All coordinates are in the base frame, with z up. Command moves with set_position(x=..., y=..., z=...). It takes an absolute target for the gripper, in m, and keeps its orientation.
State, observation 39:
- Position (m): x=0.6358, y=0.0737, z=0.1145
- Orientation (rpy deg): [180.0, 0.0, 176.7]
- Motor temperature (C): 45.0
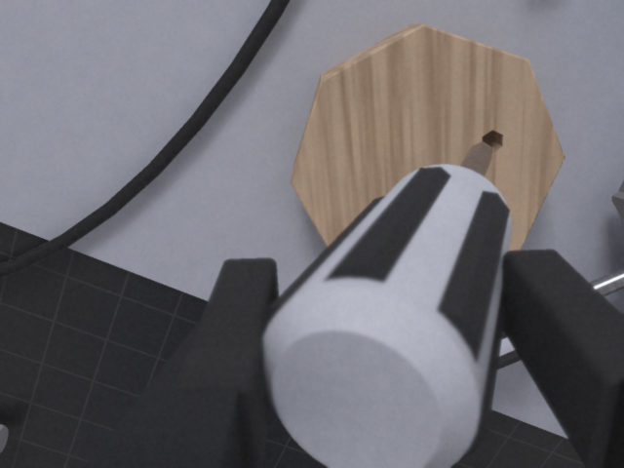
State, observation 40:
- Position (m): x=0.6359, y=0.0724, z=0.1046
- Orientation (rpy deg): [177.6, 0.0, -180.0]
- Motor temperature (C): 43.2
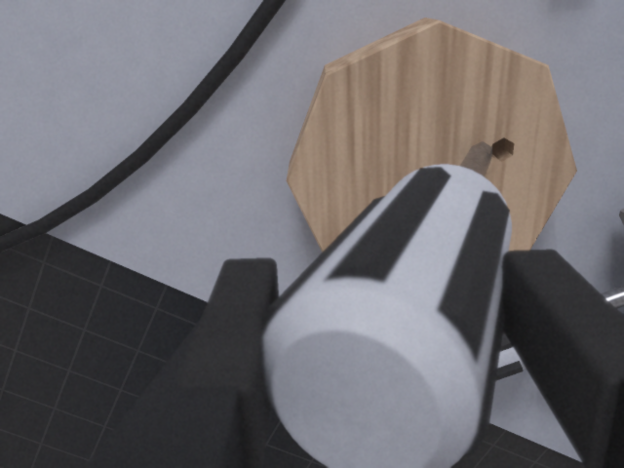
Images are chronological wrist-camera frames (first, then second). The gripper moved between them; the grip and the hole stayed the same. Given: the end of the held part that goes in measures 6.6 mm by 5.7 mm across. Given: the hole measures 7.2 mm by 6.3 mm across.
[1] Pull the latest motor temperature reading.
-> 43.2 C

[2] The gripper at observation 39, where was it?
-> x=0.6358, y=0.0737, z=0.1145

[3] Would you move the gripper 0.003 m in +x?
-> set_position(x=0.6389, y=0.0724, z=0.1046)
